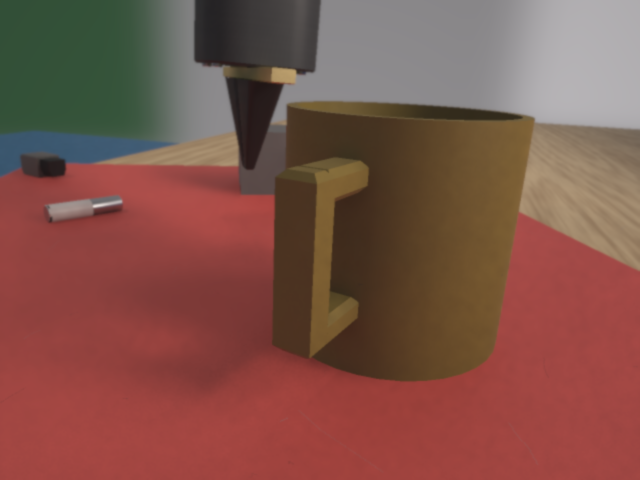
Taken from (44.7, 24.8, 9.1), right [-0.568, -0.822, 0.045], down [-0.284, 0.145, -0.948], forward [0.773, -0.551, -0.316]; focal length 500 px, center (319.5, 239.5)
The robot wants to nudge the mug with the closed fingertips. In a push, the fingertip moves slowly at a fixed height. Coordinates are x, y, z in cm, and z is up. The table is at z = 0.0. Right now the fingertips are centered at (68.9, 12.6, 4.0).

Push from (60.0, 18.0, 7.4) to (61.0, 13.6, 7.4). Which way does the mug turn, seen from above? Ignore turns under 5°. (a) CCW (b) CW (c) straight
b
